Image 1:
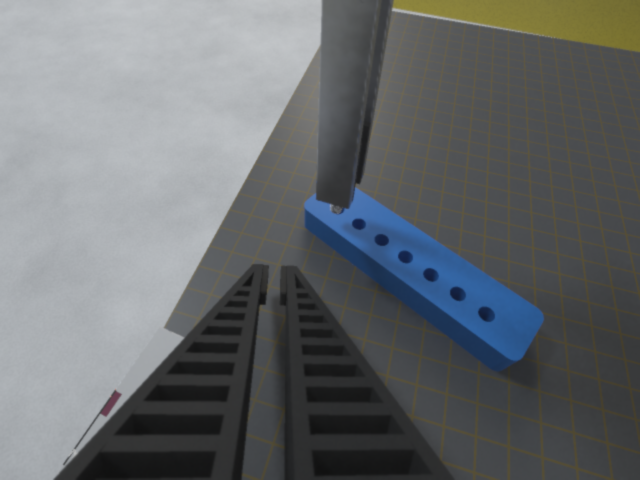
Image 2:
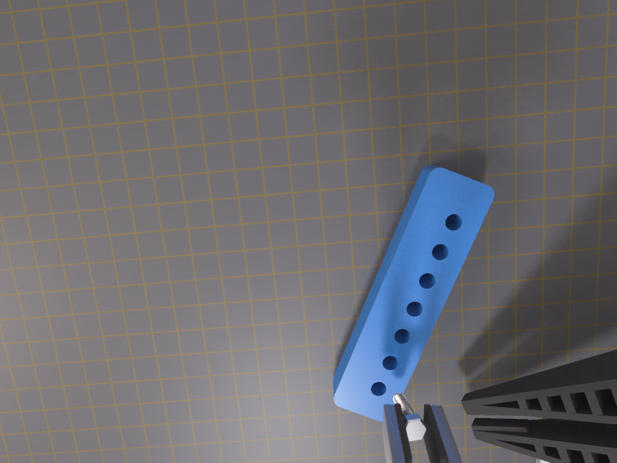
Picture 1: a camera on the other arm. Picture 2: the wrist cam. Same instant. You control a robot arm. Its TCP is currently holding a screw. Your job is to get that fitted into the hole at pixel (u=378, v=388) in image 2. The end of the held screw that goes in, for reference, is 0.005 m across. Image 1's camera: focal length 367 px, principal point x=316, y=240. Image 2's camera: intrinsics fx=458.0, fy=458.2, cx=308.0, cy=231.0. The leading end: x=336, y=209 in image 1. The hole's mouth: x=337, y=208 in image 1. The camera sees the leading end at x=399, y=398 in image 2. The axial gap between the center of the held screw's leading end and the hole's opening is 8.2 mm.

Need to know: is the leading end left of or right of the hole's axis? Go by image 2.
right
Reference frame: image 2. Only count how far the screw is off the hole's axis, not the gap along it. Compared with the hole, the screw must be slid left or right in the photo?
Left
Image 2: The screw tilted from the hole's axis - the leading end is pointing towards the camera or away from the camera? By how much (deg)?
1.2° away
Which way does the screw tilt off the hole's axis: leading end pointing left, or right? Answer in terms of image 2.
left
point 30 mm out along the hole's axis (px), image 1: x=343, y=158
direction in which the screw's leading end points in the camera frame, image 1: [-0.04, 0.48, 0.88]
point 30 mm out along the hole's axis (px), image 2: x=389, y=436
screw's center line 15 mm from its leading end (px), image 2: x=409, y=419
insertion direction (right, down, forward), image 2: [0.03, -0.20, 0.98]
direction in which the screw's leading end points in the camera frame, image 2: [-0.06, -0.16, 0.99]
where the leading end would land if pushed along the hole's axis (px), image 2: x=395, y=386
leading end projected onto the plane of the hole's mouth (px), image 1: x=334, y=221
